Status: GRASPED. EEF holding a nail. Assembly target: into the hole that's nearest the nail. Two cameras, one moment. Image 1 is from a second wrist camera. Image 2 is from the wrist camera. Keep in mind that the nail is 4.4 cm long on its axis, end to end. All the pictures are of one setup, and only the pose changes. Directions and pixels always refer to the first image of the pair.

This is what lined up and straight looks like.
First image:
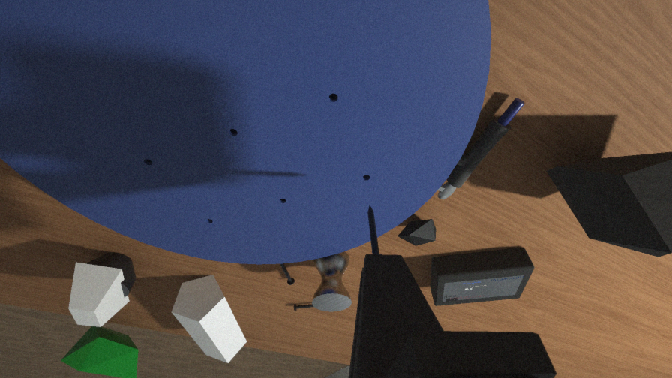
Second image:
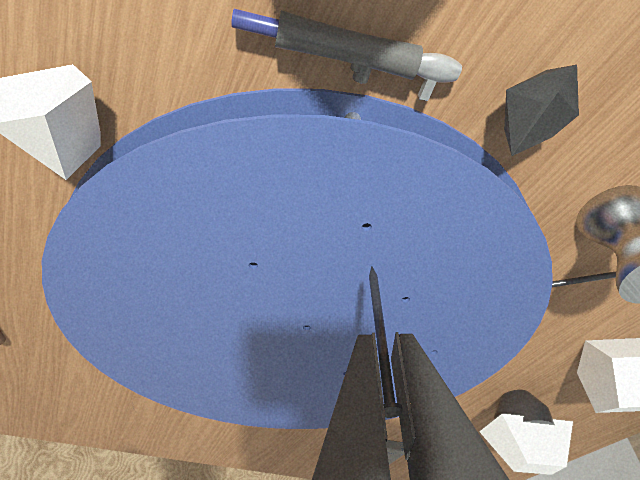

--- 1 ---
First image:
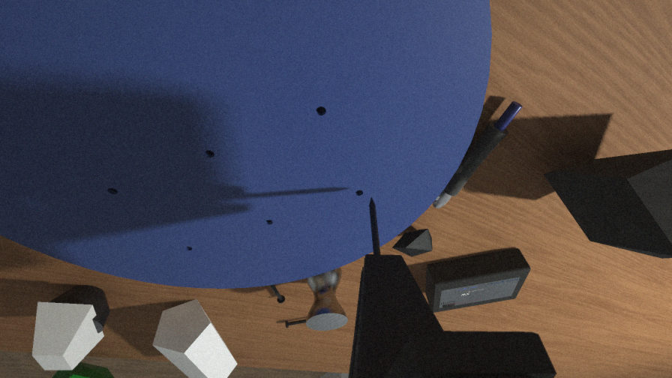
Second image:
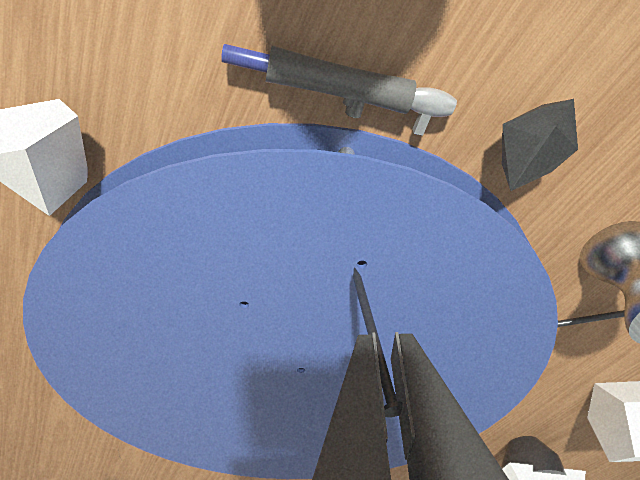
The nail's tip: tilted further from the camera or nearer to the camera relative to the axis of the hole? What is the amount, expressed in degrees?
nearer, 6°
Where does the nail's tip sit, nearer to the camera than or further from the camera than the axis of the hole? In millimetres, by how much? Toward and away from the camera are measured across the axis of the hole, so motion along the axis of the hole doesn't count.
nearer, 2 mm
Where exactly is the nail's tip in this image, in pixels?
(371, 197)
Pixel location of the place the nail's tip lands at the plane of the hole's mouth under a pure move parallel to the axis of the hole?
(369, 188)
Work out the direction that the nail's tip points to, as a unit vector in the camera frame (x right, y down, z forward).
[-0.01, -0.79, 0.61]
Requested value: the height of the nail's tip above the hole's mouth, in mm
6 mm
